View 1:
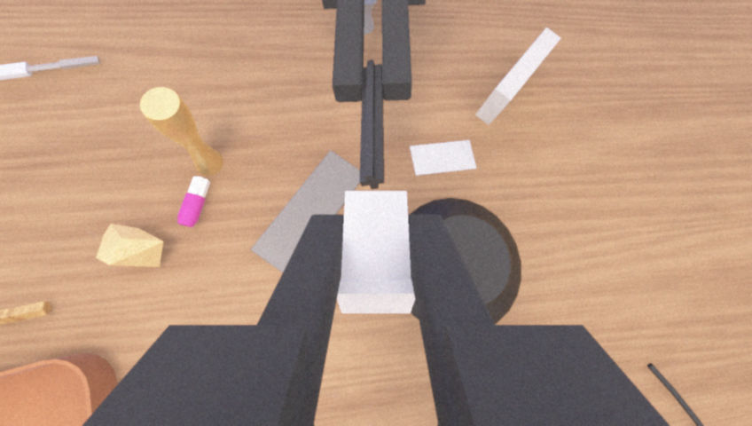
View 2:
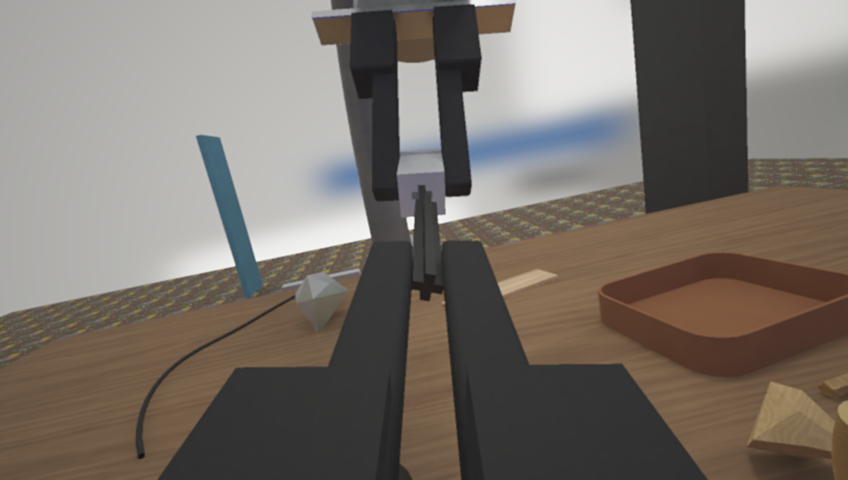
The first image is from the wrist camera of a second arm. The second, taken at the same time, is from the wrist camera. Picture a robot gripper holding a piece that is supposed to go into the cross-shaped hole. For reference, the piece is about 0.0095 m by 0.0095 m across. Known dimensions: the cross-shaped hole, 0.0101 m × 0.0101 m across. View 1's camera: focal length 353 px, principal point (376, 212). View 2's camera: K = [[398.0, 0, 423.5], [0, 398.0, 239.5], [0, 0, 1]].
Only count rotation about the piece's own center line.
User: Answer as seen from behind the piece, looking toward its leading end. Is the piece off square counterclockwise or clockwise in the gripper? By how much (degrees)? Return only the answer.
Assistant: 12° clockwise

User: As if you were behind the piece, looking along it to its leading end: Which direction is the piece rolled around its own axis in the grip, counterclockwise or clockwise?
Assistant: clockwise

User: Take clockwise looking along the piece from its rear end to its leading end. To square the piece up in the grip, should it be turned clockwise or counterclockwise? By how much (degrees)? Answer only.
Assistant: 12° counterclockwise
